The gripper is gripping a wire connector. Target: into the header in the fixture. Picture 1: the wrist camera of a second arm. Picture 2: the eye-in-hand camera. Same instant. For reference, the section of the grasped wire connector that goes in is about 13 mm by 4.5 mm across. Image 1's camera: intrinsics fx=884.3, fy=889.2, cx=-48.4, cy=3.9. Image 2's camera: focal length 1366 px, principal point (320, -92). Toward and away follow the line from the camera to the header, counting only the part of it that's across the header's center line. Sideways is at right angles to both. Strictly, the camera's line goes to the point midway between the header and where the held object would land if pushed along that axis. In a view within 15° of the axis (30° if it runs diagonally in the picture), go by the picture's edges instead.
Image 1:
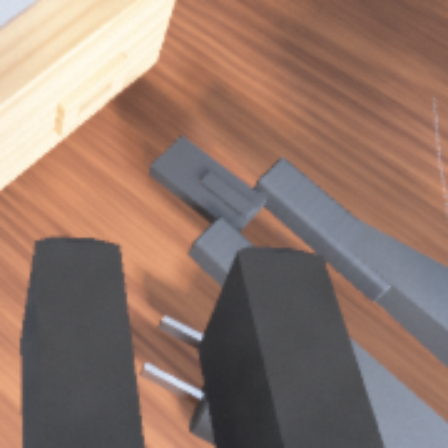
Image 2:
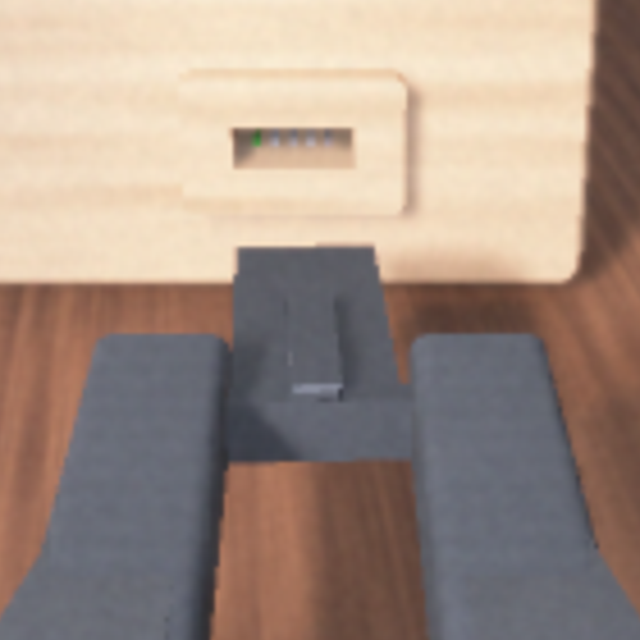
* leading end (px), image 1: (164, 154)
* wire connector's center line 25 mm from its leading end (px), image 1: (244, 215)
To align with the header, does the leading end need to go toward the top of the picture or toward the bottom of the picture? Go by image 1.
down
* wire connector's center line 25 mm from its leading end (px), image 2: (316, 421)
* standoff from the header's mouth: 0.0240 m
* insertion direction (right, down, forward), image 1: [-0.65, -0.60, 0.47]
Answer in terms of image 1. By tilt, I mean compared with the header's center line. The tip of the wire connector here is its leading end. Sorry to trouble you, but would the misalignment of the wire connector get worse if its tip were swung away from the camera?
Yes
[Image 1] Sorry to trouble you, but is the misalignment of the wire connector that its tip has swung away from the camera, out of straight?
Yes
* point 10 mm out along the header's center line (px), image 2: (290, 192)
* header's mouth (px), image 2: (292, 148)
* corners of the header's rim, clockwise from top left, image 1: (79, 107), (113, 79), (111, 88), (77, 116)
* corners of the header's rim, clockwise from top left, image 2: (231, 128), (353, 128), (353, 168), (232, 168)
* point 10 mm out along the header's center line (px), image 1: (121, 122)
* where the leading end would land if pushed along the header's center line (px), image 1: (99, 94)
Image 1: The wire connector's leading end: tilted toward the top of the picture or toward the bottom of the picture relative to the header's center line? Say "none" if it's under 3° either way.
down
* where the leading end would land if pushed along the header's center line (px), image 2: (307, 149)
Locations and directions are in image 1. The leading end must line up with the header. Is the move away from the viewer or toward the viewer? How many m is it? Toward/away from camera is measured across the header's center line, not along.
toward, 0.0008 m
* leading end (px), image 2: (304, 266)
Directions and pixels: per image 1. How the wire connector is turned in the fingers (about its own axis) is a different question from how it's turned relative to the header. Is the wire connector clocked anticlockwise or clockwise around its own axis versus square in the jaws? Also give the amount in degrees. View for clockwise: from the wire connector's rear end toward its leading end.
0°
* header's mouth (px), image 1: (95, 97)
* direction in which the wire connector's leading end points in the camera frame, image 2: [-0.04, -0.21, 0.98]
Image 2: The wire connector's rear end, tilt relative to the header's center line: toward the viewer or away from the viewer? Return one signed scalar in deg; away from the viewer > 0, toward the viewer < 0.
-5
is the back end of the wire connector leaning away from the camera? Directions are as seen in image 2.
no
